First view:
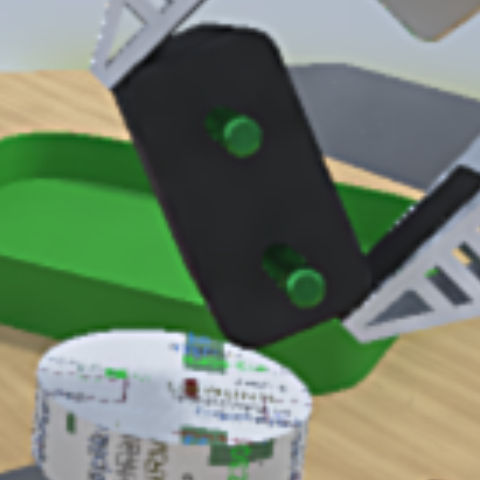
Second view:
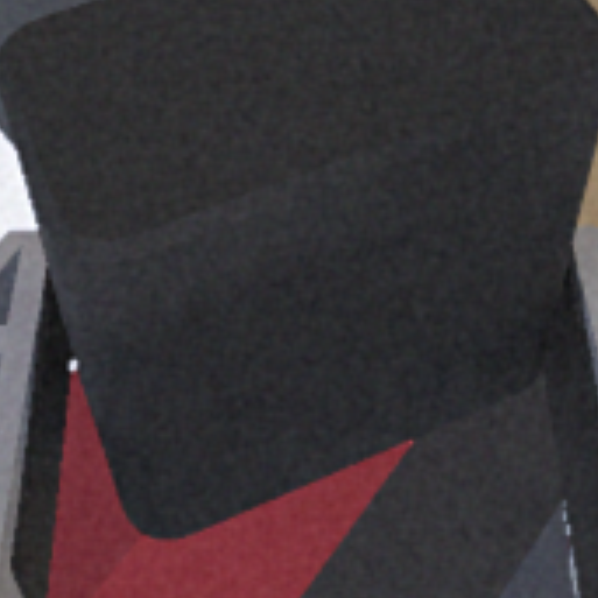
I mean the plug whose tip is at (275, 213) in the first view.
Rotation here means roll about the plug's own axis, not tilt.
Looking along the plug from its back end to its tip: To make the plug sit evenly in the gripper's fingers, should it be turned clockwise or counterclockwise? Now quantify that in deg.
Clockwise, 22 deg
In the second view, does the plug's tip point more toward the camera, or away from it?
Away
